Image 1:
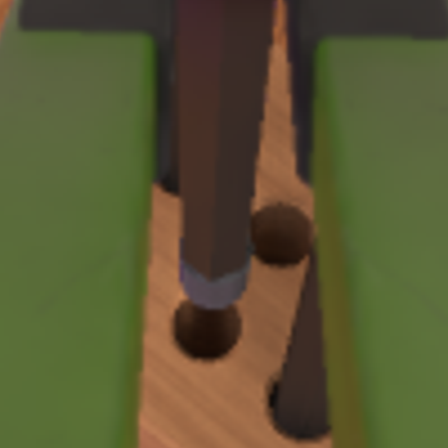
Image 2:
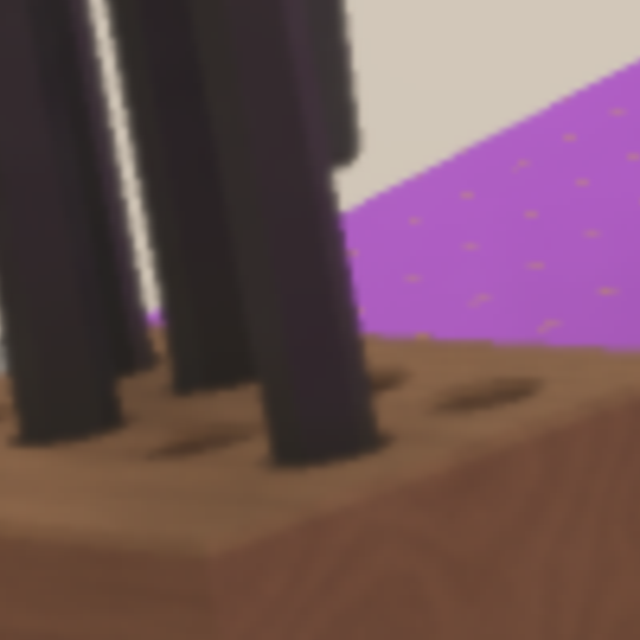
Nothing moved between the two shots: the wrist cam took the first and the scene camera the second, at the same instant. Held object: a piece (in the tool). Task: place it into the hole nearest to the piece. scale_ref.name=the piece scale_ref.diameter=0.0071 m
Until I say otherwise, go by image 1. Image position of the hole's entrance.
(207, 323)
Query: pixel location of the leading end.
(214, 276)
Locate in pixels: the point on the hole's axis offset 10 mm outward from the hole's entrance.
(211, 291)
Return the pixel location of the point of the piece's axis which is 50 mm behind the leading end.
(221, 132)
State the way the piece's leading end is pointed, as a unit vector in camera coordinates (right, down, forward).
[0.00, 0.44, 0.90]
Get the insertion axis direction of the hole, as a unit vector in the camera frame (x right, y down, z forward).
[-0.04, 0.55, 0.83]
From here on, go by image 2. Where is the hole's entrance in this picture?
(349, 386)
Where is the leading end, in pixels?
(310, 172)
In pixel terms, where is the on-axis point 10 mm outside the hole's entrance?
(323, 240)
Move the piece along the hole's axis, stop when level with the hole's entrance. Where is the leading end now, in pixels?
(348, 386)
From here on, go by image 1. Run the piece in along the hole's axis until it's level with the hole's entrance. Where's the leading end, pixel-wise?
(207, 323)
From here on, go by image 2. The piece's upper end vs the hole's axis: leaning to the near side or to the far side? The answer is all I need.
far side
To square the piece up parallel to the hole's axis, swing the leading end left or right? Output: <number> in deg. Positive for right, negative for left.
4
